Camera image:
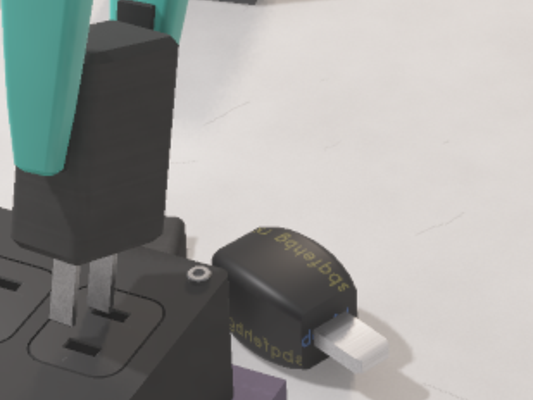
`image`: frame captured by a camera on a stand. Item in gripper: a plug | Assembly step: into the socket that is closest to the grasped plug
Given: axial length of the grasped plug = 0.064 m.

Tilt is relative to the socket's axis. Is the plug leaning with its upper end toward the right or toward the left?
Its upper end is leaning toward the right.
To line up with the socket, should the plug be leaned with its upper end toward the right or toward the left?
Its upper end should be leaned toward the left.
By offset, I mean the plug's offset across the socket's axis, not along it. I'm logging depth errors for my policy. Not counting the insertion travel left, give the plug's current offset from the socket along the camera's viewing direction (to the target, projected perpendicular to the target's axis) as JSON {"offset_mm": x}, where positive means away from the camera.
{"offset_mm": 1.9}
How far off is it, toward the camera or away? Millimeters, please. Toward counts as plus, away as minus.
-1.9 mm
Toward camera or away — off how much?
1.9 mm away from the camera.
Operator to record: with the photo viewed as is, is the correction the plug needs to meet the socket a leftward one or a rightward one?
Rightward
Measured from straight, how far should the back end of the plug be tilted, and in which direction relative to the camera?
18.2°, toward the camera
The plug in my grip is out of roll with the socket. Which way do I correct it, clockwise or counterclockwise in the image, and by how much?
Counterclockwise, by 10.7°.
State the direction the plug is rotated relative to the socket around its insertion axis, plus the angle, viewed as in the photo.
clockwise, 10.7°
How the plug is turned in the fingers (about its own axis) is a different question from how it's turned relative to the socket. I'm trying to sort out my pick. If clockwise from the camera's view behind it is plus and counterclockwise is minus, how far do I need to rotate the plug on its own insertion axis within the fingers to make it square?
-10.7°
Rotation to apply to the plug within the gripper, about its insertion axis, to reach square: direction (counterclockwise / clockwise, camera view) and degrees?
counterclockwise, 10.7°
